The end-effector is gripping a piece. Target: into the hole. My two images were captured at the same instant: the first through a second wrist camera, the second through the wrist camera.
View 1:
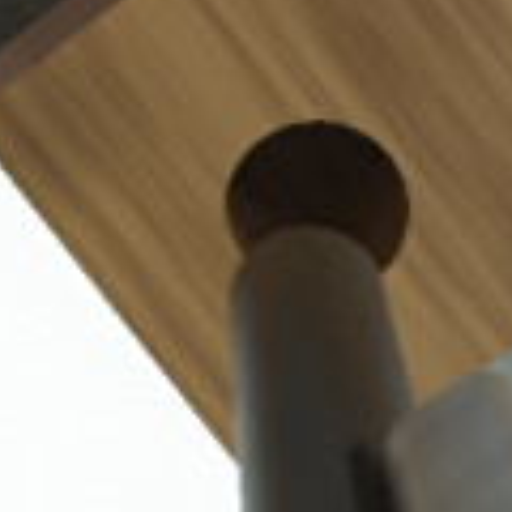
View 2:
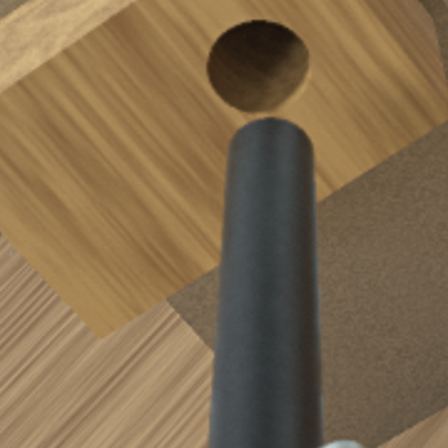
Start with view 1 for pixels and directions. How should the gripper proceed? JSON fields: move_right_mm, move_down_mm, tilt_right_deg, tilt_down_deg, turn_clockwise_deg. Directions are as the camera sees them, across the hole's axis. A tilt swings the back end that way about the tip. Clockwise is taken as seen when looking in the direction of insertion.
{"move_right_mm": 1.2, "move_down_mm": -0.5, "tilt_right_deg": 0, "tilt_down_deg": 0, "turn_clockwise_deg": 0}

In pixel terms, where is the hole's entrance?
[316, 211]

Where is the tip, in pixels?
[306, 303]

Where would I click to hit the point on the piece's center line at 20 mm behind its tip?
[325, 421]

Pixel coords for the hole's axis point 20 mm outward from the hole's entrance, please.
[332, 300]

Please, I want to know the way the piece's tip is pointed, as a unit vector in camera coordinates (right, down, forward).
[0.00, -0.21, 0.98]

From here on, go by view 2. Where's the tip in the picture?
[270, 156]

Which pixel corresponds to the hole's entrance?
[259, 67]

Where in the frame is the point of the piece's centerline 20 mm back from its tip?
[268, 286]

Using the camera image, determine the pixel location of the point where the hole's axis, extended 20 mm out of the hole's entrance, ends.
[257, 169]

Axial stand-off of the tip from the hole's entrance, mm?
18 mm

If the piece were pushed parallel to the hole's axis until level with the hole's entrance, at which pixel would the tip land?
[271, 63]

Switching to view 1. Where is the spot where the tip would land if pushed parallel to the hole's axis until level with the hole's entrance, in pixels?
[295, 220]

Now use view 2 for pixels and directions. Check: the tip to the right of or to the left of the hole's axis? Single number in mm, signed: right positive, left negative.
+1

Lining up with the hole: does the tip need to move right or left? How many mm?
1 mm left
